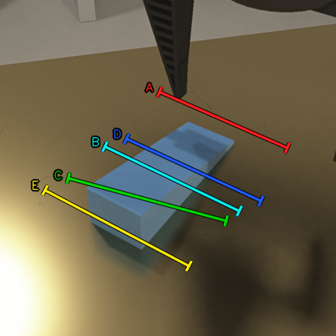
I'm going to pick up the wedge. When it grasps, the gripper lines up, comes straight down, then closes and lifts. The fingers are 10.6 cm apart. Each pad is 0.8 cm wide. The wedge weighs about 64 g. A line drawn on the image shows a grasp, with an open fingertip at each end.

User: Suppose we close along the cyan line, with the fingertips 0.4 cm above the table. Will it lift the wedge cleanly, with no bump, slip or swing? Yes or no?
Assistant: Yes
